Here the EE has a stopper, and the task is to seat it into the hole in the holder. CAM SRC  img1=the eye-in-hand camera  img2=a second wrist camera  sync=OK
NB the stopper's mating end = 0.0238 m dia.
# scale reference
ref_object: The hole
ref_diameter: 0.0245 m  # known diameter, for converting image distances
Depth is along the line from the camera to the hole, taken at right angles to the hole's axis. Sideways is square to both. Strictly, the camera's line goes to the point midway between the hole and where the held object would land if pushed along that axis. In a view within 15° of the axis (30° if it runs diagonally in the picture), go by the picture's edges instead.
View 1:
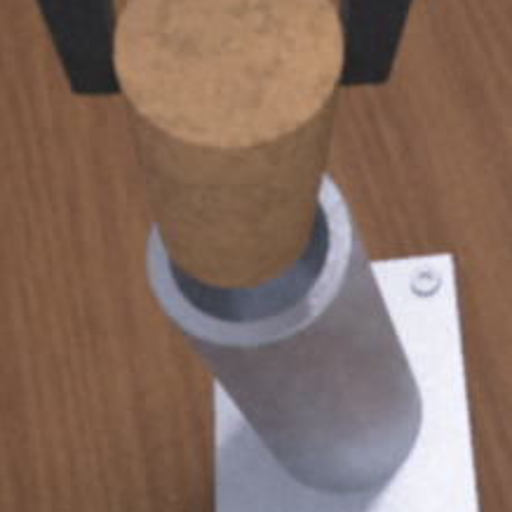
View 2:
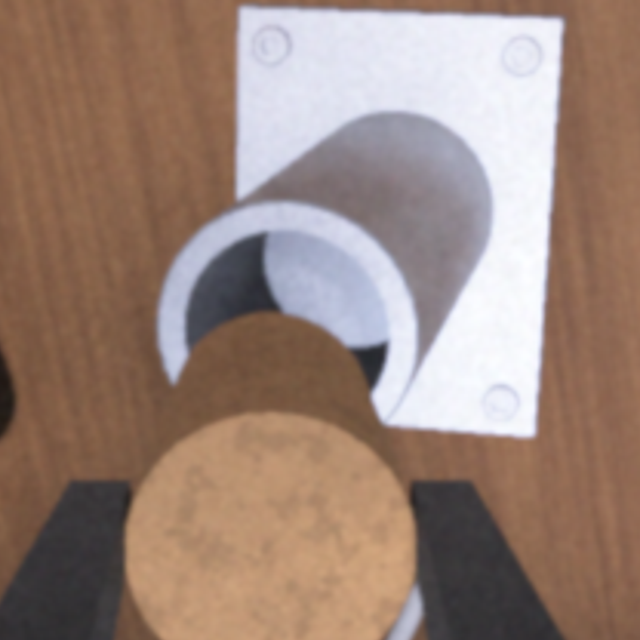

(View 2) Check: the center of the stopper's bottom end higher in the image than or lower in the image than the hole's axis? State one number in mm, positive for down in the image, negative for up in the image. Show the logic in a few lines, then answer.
Tip at (270, 408), hole at (285, 334)
Gap along the axis ≈ 17.7 mm
Pushed straight in, it lands at (303, 367)
Its miss has a component of 31.7 px down in the image
Scale that way ≈ 8.37 px/mm
Offset = 31.7 / 8.37 = 3.8 mm
Final answer: +3.8
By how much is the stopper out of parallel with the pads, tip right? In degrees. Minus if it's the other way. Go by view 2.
0
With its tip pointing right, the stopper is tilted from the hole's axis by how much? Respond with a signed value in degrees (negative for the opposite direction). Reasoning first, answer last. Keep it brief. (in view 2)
Tip at (270, 408)
30 mm back along its center line: (270, 500)
If it were straight, that would be at (201, 495)
The difference has a component of 67.5 px right
At about 10.49 px/mm, that's 67.5 / 10.49 = 6.4 mm
Its back end leans asin(6.4 / 30) = 12° that way, so its tip points left
Final answer: -12
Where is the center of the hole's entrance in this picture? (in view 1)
(247, 242)
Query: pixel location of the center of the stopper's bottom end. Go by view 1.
(234, 214)
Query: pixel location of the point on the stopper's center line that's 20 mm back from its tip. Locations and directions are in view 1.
(232, 145)
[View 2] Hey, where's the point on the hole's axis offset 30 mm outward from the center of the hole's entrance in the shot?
(224, 403)
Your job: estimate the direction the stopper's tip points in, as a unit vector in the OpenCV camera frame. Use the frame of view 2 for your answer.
[0.00, -0.34, 0.94]
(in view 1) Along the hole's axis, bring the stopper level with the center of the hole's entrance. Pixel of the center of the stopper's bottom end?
(263, 265)
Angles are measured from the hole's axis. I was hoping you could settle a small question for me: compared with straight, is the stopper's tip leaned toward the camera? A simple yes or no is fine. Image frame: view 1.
No
